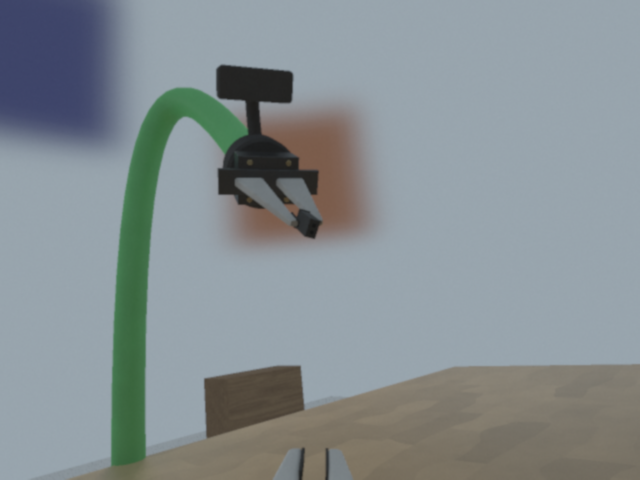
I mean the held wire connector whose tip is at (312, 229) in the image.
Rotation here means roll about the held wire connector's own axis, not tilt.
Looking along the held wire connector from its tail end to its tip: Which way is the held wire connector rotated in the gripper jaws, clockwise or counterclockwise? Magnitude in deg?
counterclockwise, 16°
